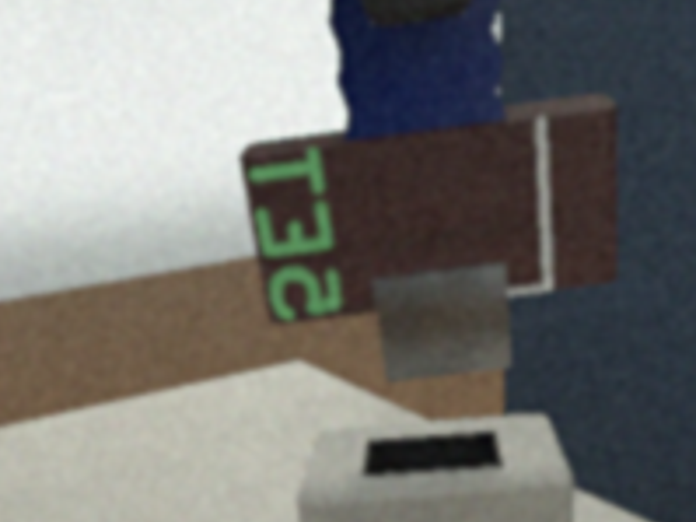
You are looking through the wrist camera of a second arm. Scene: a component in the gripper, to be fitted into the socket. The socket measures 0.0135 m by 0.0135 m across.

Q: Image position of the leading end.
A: [446, 356]
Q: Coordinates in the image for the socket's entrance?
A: [431, 452]
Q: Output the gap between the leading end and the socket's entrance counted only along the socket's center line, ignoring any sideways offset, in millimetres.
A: 8.6 mm
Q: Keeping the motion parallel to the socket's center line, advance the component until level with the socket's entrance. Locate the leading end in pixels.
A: [451, 443]
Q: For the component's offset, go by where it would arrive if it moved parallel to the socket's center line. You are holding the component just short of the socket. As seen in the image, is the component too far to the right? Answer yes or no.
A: Yes
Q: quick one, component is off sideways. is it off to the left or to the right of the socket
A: to the right
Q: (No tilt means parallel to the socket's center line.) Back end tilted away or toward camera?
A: toward
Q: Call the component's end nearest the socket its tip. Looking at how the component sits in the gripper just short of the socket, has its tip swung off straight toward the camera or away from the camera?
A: Its tip has swung 7° away from the camera.
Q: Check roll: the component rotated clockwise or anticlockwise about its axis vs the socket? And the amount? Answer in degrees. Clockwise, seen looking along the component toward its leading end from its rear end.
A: 0 deg
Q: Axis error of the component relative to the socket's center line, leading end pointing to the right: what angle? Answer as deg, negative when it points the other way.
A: 3
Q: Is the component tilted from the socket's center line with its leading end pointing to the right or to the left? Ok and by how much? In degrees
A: Right, 3 deg
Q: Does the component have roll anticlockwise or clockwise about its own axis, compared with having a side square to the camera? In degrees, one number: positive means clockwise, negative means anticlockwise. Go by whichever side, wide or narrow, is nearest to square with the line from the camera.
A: 0
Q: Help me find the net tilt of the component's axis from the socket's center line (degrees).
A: 7 deg
